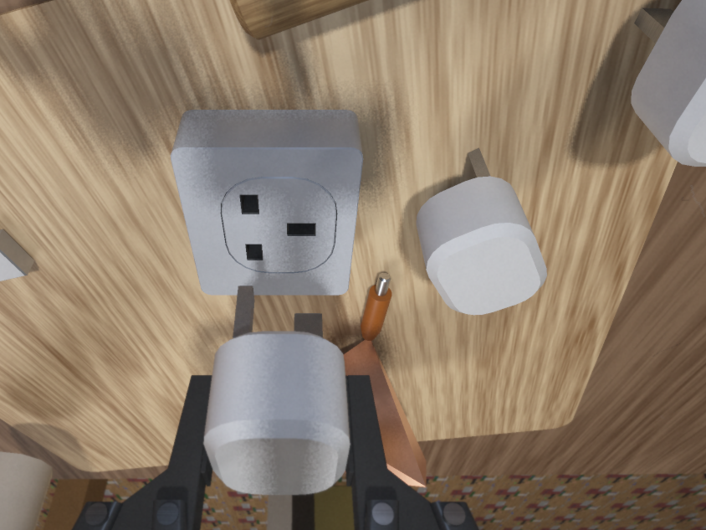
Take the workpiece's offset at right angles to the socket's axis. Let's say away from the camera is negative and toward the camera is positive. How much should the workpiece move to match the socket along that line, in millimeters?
-1.8 mm
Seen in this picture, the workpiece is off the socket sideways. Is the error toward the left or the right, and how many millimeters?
Toward the right, 1.8 mm
